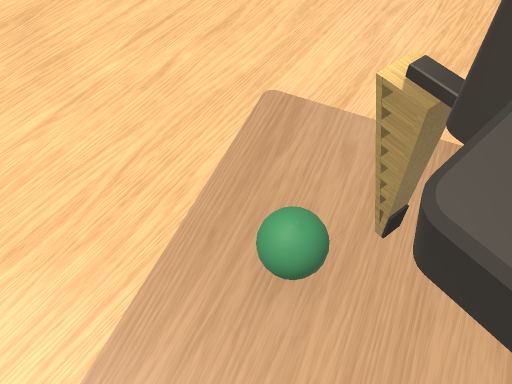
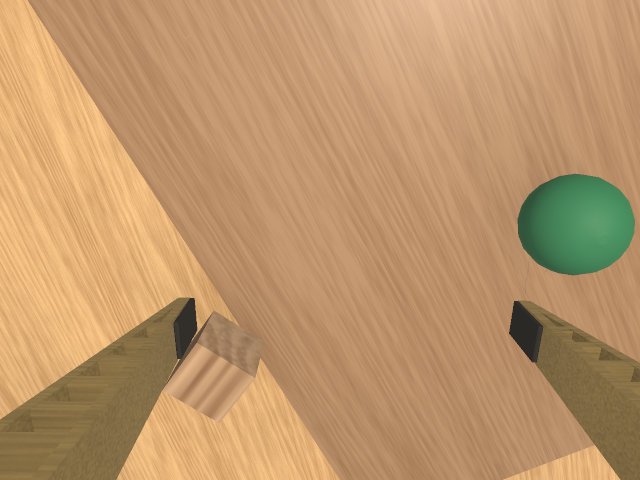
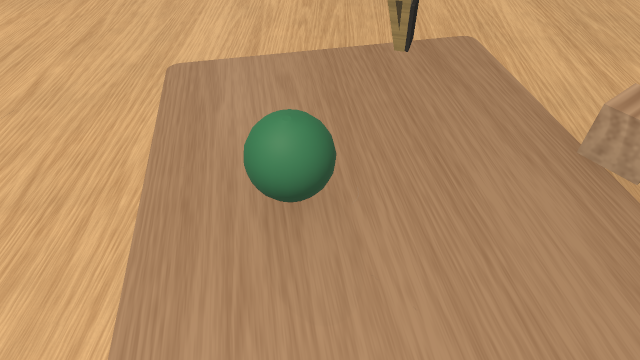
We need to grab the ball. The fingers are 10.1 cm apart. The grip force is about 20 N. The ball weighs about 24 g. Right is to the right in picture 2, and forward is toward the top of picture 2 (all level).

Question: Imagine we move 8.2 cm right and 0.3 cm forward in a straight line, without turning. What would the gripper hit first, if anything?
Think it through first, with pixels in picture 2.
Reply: Path of the gripper's tip: [353, 315] to [612, 306]
Height above the table: 7.4 cm to 7.4 cm
Nothing is in the way.
Answer: Nothing
